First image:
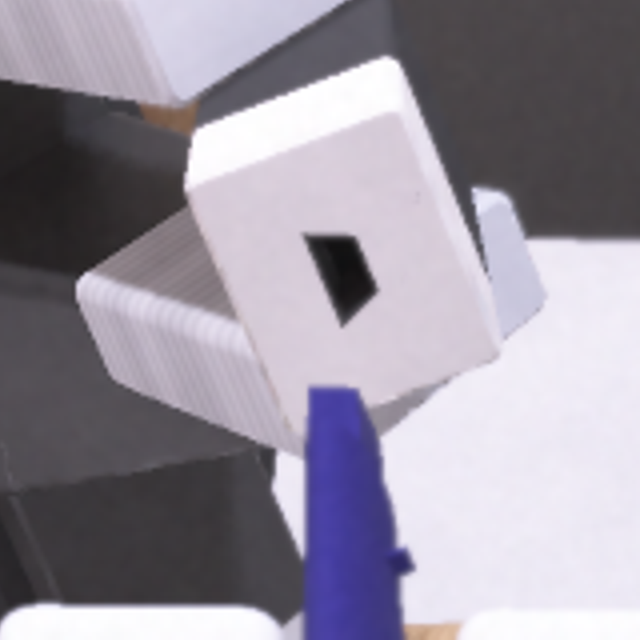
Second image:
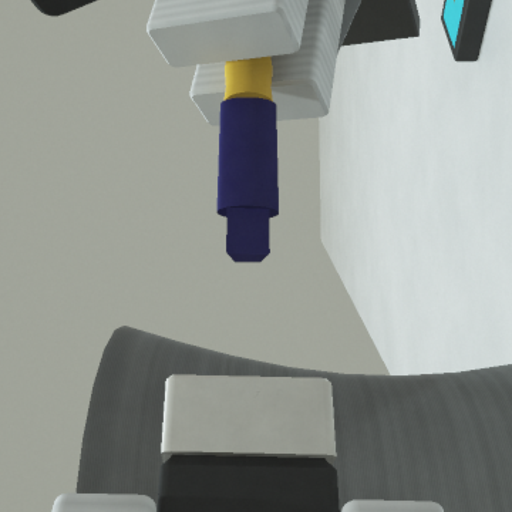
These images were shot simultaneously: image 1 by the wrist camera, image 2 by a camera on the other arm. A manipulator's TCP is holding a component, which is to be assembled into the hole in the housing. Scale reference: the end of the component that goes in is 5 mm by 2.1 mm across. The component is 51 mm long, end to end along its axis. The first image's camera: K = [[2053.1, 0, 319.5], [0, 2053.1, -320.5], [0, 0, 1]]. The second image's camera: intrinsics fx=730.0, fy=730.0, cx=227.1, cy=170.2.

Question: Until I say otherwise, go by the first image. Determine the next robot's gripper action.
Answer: It's lined up and straight, so push it straight in.
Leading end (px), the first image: (348, 422)
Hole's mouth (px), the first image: (344, 272)
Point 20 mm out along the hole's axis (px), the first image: (351, 469)
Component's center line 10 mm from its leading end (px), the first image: (352, 545)
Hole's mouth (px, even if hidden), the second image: (247, 396)
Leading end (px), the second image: (247, 258)
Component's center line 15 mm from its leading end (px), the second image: (248, 153)
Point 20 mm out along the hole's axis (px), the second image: (247, 227)
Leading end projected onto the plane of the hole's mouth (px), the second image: (247, 396)
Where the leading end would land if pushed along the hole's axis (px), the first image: (343, 272)
